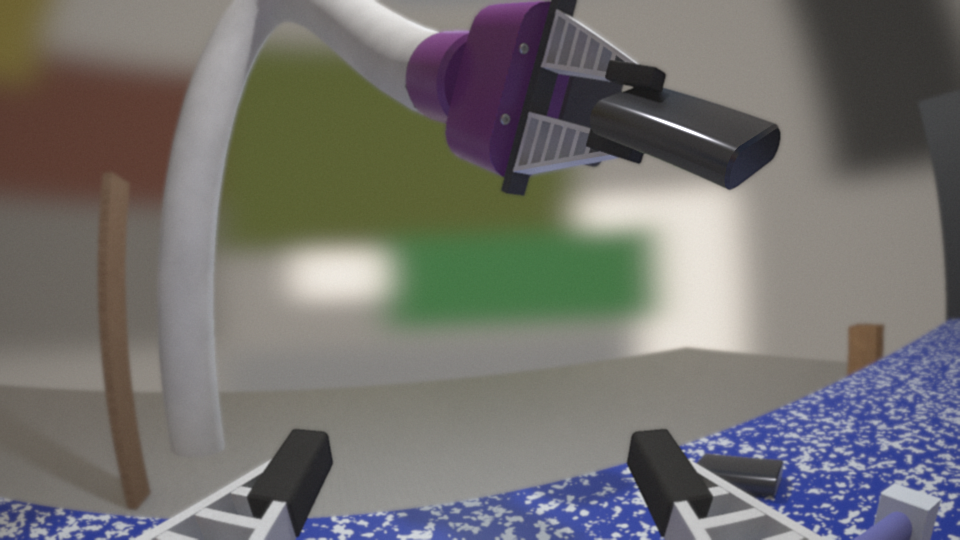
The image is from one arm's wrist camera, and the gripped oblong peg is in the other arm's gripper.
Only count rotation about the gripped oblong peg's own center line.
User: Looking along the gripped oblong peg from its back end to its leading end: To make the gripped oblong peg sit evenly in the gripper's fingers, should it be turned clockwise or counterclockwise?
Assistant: Counterclockwise
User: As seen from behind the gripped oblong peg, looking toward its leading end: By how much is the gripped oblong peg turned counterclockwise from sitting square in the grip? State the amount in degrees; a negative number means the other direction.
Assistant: -32
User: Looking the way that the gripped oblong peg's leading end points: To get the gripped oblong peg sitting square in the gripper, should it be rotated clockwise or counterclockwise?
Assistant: Counterclockwise
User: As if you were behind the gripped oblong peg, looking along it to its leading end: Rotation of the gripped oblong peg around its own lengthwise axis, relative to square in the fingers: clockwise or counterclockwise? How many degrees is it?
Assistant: Clockwise, 32°
